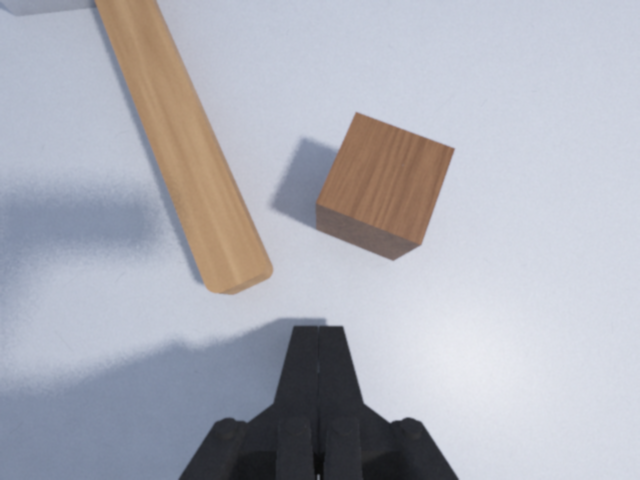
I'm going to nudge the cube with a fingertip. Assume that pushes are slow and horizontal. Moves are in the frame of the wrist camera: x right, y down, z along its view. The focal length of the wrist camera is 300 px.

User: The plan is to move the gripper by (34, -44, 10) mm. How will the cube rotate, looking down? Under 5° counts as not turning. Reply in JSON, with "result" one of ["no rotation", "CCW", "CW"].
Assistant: {"result": "CCW"}

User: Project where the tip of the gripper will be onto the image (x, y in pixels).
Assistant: (398, 239)

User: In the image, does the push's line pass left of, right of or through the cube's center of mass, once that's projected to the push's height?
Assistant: Right of it
